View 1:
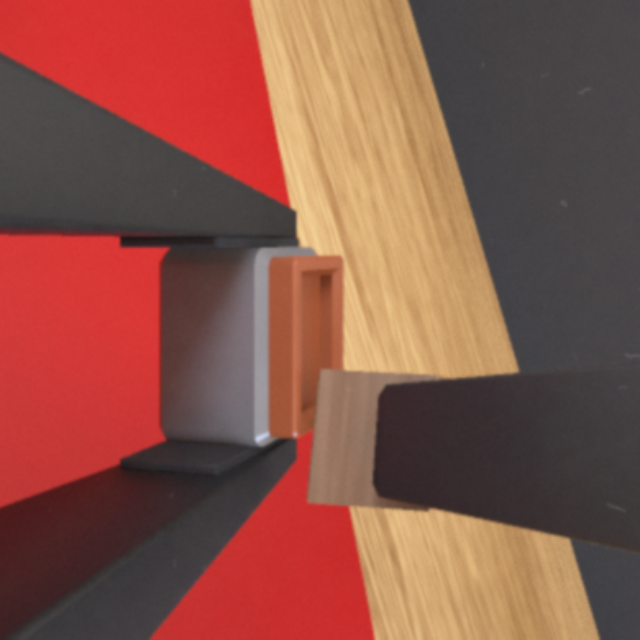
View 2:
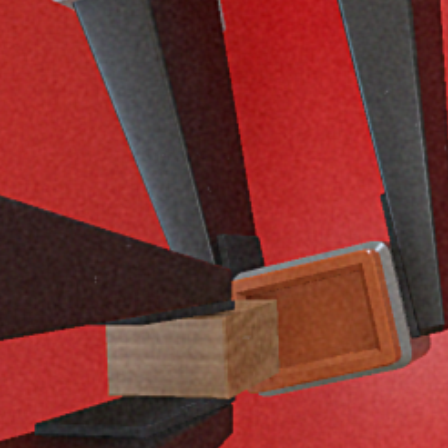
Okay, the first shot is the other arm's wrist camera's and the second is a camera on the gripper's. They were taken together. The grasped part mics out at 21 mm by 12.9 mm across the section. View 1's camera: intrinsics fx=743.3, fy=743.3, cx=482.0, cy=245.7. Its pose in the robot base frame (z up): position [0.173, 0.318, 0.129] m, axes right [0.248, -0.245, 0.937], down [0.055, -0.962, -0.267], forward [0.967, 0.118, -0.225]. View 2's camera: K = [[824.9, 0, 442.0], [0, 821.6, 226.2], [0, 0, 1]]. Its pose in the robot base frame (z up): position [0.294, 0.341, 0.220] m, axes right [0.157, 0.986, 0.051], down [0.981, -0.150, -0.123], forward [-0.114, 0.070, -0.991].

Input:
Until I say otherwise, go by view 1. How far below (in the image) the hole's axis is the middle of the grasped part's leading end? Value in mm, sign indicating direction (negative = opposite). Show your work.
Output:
Leading end at x=325, y=433, hole at x=322, y=340
Gap along the axis ≈ 1.0 mm
Pushed straight in, it lands at x=319, y=432
Its miss has a component of 92.4 px toward the bottom of the picture
Scale that way ≈ 5.97 px/mm
Offset = 92.4 / 5.97 = 15.5 mm
Answer: 15.5

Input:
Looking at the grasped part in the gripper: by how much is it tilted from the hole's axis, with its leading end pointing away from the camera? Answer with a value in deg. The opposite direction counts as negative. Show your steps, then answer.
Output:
If it were straight, the grasped part would be seen about 68° from end-on
It's seen about 71° from end-on
Its rear end leans 71 - 68 = 3° further from the camera, so its leading end points nearer to the camera
Answer: -3

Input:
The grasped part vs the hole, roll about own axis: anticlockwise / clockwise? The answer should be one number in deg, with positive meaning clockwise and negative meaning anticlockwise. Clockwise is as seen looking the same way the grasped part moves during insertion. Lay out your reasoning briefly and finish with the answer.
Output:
Across its leading end, its midline runs from x=319, y=497 to x=331, y=370
Matched to the hole, that would run from x=323, y=494 to x=326, y=371
So it's rolled about 12° clockwise
Answer: 12

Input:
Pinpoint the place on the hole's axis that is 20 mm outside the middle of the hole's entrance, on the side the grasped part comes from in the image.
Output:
x=435, y=343

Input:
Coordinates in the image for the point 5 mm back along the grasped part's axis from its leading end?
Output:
x=353, y=435

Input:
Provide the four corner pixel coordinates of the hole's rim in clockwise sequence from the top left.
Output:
x=304, y=277, x=338, y=274, x=338, y=397, x=304, y=414

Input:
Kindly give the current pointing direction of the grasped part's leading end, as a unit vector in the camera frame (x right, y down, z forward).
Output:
[-0.99, -0.03, 0.13]

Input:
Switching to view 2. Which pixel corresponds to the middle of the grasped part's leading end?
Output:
x=225, y=335

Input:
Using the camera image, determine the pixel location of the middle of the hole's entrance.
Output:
x=307, y=322

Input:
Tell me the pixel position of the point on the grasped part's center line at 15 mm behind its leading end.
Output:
x=181, y=351

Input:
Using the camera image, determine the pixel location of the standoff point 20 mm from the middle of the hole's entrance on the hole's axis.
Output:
x=260, y=334

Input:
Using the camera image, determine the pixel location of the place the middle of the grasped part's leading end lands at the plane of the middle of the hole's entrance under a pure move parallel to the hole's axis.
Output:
x=227, y=335

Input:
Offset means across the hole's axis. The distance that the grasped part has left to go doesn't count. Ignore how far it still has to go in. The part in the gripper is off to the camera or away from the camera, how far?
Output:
Away from the camera, 15.6 mm.

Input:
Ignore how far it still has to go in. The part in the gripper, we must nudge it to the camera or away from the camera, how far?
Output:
To the camera, 15.6 mm.
